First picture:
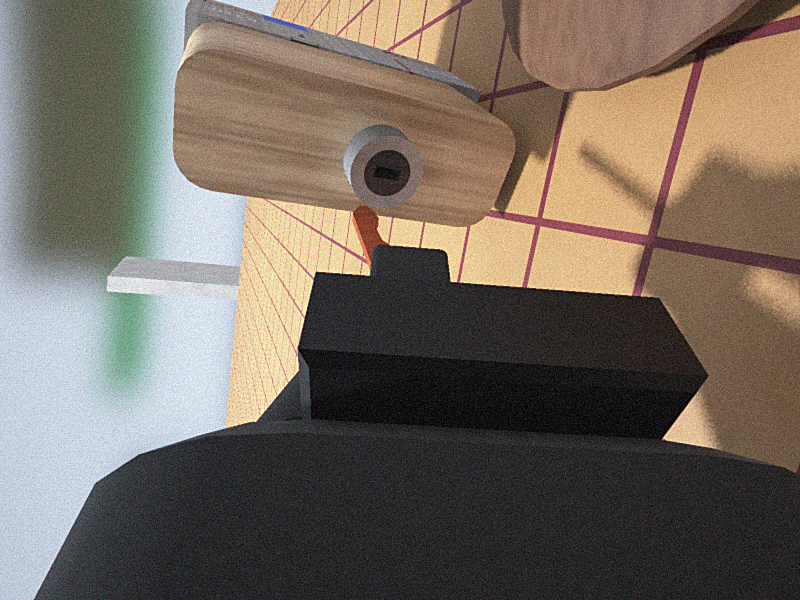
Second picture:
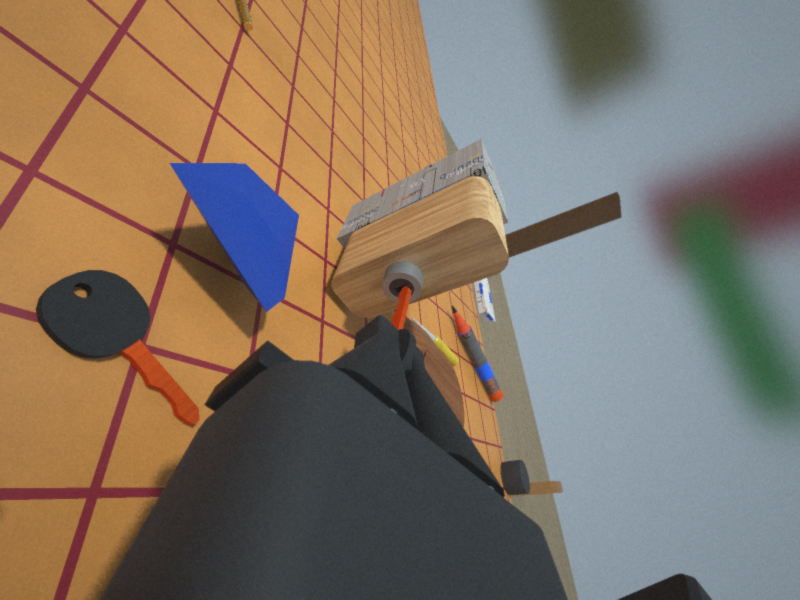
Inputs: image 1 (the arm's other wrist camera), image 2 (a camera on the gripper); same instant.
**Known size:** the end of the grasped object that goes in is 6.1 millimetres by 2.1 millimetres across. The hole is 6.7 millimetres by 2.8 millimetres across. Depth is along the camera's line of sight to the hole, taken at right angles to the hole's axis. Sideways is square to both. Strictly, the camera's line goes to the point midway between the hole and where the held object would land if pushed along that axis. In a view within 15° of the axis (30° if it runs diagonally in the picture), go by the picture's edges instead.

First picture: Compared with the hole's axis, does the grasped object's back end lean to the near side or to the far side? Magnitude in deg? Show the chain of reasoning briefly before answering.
Tip at [362, 209]
10 mm back along its center line: [371, 232]
If it were straight, that would be at [372, 229]
The difference has a component of 2.2 px to the far side
At about 3.94 px/mm, that's 2.2 / 3.94 = 0.6 mm
Its back end leans asin(0.6 / 10) = 3° that way, so its tip points to the near side
=> 3° to the far side

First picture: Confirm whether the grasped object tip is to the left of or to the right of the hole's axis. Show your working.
Tip at [362, 209], hole at [387, 173]
Gap along the axis ≈ 10.2 mm
Pushed straight in, it lands at [353, 192]
Its miss has a component of 38.2 px left
Scale that way ≈ 3.99 px/mm
Offset = 38.2 / 3.99 = 9.6 mm
=> Left

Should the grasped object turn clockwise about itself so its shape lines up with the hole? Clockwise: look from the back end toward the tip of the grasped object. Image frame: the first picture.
Yes

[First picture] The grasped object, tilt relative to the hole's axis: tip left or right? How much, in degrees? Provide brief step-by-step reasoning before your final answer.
Tip at [362, 209]
10 mm back along its center line: [371, 232]
If it were straight, that would be at [372, 229]
The difference has a component of 2.2 px left
At about 4.54 px/mm, that's 2.2 / 4.54 = 0.5 mm
Its back end leans asin(0.5 / 10) = 3° that way, so its tip points right
=> 3° right

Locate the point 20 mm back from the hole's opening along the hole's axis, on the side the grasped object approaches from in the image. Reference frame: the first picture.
[410, 208]

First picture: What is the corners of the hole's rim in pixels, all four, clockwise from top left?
[376, 166], [401, 170], [398, 181], [373, 176]

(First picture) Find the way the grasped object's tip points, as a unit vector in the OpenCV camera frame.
[-0.26, -0.64, 0.73]

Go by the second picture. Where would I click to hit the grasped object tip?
[405, 288]

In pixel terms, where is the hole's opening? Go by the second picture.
[401, 288]

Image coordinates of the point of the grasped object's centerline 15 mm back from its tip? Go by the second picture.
[400, 310]

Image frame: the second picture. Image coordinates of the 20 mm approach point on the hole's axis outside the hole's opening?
[395, 318]

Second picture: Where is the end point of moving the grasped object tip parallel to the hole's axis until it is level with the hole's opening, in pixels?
[408, 273]

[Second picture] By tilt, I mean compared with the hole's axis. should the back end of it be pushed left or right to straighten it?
right

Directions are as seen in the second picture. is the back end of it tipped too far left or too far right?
left
